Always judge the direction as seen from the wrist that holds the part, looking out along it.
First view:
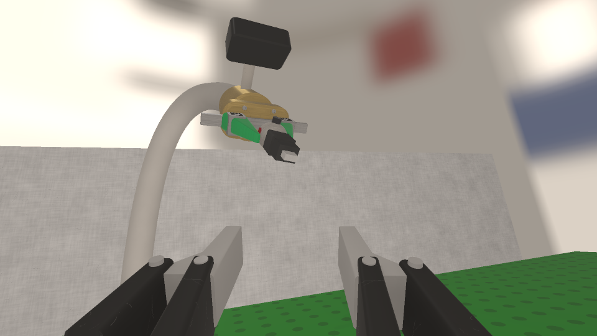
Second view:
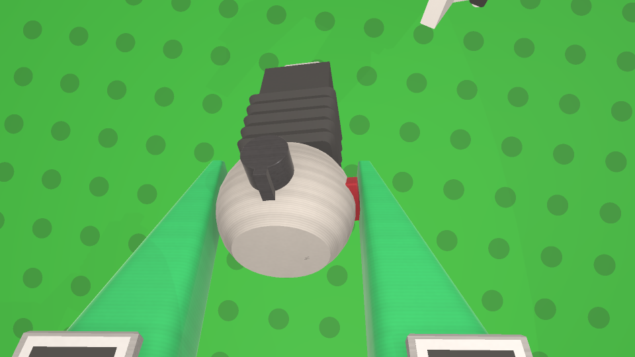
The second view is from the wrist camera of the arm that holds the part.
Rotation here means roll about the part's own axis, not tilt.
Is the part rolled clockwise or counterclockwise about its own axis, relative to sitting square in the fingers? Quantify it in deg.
counterclockwise, 8°
